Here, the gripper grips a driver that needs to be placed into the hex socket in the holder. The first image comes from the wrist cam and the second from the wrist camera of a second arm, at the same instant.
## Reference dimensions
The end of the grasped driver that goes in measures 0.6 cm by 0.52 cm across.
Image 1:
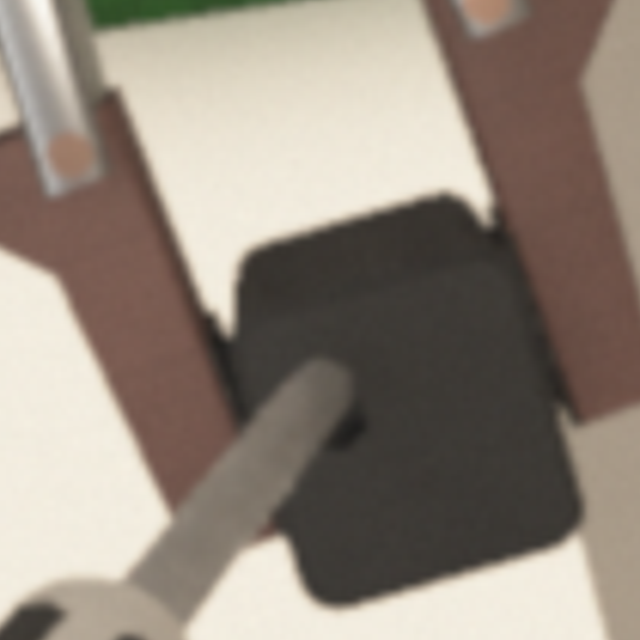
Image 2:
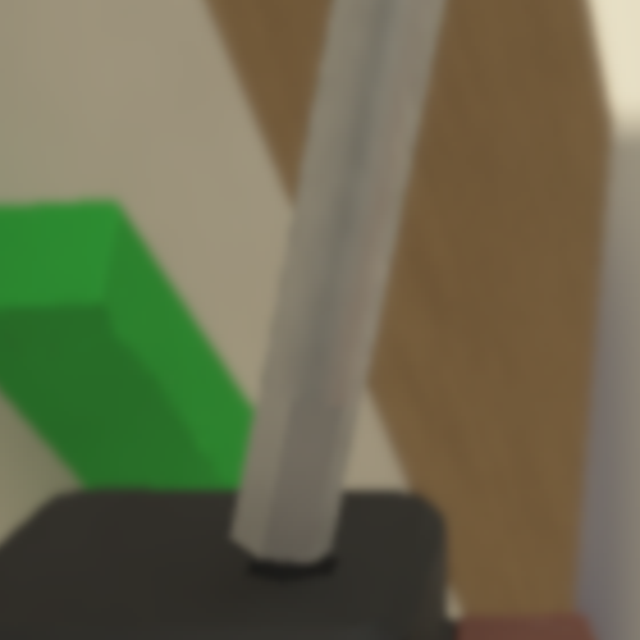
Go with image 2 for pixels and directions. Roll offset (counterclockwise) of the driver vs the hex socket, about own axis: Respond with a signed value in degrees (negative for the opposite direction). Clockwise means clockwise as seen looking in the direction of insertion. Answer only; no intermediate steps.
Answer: -12.8

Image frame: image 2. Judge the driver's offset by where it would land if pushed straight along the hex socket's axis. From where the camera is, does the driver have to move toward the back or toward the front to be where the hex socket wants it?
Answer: back

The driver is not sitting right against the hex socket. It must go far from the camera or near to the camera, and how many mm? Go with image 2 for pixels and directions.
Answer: Far from the camera, by 4.1 mm.

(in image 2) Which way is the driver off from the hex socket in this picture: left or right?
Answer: left

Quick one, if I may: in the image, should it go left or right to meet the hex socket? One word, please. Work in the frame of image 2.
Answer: right

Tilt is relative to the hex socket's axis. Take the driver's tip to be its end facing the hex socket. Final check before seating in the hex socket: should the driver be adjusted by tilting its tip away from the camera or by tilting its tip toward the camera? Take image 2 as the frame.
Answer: It should be adjusted by tilting its tip 2.9° toward the camera.

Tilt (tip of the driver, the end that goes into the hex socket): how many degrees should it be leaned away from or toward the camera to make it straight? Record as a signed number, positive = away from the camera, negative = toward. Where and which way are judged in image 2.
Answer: -2.9°

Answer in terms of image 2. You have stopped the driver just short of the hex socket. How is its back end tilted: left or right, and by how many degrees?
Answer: Right, 12.6°

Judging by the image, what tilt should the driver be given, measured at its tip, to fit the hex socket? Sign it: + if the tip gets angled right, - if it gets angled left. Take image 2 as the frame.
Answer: 12.6°
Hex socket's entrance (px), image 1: (336, 421)
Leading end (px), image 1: (324, 386)
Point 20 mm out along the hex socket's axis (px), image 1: (343, 469)
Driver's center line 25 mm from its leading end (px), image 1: (267, 458)
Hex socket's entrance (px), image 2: (292, 566)
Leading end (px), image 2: (279, 549)
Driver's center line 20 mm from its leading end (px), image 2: (344, 224)
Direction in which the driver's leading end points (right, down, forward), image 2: [-0.23, 0.95, 0.23]
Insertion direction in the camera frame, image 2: [0.00, 0.97, 0.23]
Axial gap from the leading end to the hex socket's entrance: 2.4 mm
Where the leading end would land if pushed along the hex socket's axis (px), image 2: (281, 587)
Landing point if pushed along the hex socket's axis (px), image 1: (323, 381)
